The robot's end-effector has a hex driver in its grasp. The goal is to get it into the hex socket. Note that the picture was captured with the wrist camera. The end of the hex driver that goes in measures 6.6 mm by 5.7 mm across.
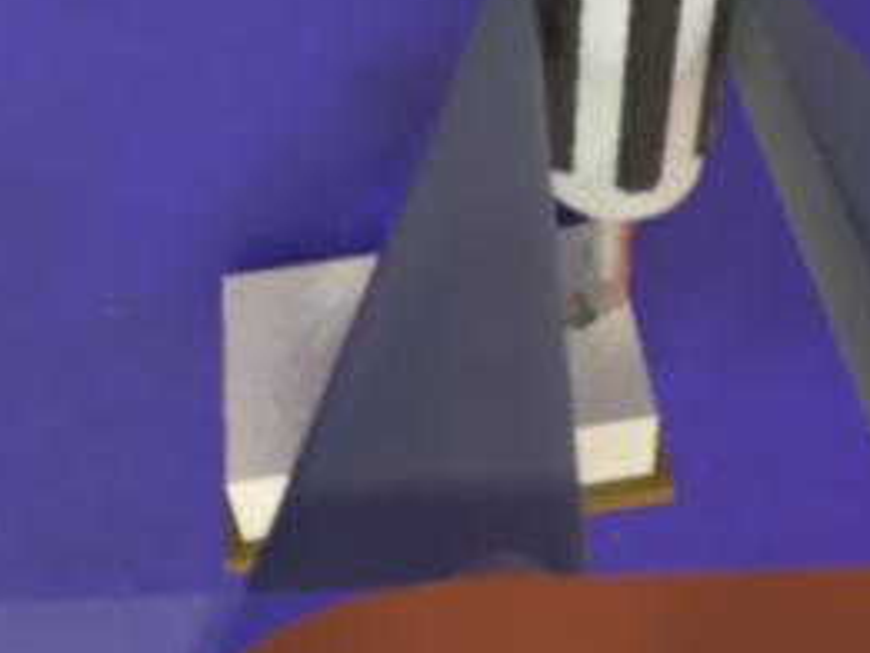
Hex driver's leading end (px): [604, 298]
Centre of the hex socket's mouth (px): [577, 310]
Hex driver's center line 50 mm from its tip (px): [622, 87]
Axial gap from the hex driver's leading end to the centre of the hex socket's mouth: 2 mm
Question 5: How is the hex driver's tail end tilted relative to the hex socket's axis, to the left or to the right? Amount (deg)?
Right, 0.9 degrees
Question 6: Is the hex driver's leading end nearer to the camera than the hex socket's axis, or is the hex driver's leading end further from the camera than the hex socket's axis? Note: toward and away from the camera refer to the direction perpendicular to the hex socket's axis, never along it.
Further
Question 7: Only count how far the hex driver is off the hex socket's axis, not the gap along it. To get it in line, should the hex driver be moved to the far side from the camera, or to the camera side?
To the camera side, 1 mm.
